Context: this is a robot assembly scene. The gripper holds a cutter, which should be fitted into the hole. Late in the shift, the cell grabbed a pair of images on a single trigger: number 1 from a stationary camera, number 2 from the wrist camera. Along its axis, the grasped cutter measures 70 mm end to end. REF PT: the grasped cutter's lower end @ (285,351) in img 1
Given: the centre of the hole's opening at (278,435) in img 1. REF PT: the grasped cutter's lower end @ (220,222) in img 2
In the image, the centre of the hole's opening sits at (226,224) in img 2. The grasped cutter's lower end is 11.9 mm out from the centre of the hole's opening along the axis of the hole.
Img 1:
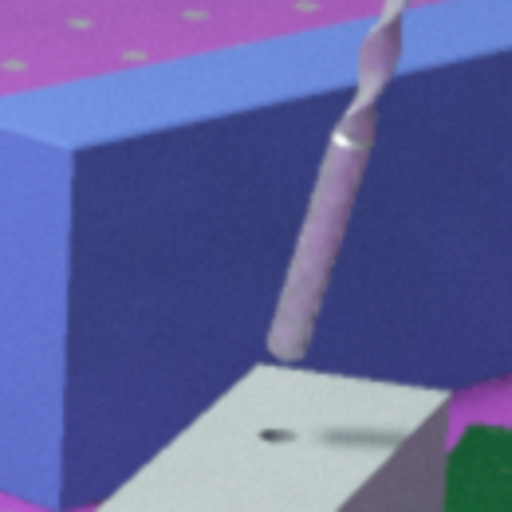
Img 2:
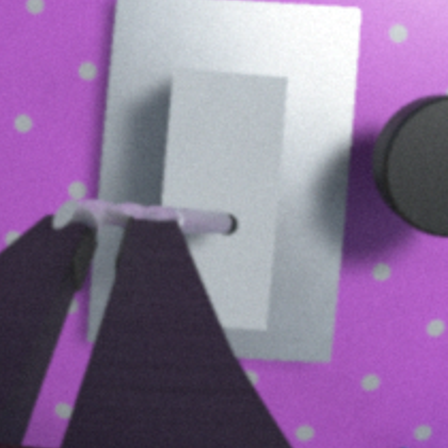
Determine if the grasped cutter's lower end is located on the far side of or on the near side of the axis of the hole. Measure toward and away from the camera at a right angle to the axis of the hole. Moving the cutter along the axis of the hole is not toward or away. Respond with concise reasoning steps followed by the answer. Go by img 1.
Leading end at (285,351), hole at (278,435)
Gap along the axis ≈ 11.9 mm
Pushed straight in, it lands at (280,443)
Its miss has a component of 7.6 px to the near side
Scale that way ≈ 2.74 px/mm
Offset = 7.6 / 2.74 = 2.8 mm
Answer: near side
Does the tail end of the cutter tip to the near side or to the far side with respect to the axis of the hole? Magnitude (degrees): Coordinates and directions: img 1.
near side, 13 degrees
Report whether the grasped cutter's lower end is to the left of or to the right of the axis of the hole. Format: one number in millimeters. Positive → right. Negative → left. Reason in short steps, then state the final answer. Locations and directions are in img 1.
Leading end at (285,351), hole at (278,435)
Gap along the axis ≈ 11.9 mm
Pushed straight in, it lands at (280,443)
Its miss has a component of 2.6 px right
Scale that way ≈ 8.2 px/mm
Offset = 2.6 / 8.2 = 0.3 mm
Answer: 0.3
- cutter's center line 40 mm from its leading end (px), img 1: (372,76)
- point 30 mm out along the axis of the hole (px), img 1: (289,203)
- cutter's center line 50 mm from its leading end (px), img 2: (126,218)
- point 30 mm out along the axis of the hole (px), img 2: (223,251)
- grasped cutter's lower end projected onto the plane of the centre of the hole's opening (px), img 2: (222,213)
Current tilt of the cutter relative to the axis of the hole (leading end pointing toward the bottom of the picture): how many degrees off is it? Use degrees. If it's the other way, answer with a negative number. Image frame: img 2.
10
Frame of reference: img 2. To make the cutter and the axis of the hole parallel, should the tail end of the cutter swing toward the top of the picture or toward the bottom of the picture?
down
